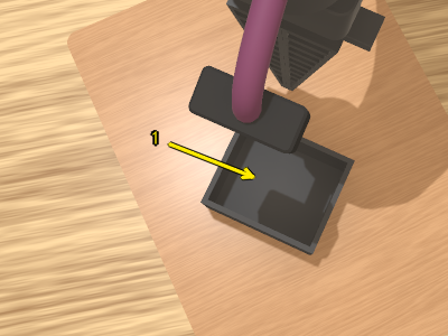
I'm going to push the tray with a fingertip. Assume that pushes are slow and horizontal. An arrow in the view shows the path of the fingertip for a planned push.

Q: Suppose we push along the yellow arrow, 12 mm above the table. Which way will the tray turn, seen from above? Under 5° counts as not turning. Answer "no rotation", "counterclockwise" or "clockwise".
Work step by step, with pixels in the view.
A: The push goes from (170, 144) to (252, 176).
In the view, it goes mostly right.
The center of mass is at (278, 186).
The push's line passes through the center of mass.
Pushing right, through the center of mass, slides it with almost no turn.
Answer: no rotation
